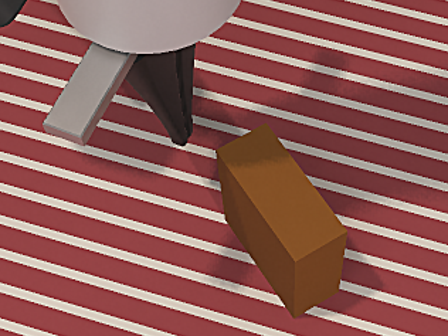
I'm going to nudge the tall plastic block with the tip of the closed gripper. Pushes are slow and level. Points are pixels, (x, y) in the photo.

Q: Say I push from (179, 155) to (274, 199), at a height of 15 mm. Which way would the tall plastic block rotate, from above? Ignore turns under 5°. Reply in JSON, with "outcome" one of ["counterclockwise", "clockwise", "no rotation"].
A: {"outcome": "clockwise"}
